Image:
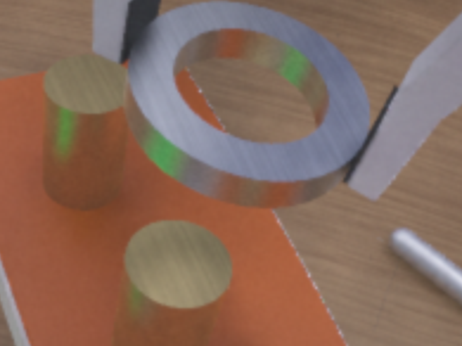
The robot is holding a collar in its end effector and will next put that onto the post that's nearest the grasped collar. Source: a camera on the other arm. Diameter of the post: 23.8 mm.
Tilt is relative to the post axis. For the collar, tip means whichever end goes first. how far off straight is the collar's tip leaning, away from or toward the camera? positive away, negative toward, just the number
+4°

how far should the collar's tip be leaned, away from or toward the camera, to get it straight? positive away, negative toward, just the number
-4°

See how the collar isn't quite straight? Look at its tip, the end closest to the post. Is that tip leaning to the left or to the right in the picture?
Left

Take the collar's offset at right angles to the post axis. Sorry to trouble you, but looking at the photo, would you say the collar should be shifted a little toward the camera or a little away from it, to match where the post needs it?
toward

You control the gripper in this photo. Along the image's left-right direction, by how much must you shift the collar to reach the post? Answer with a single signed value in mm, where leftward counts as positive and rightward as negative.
+4.6 mm
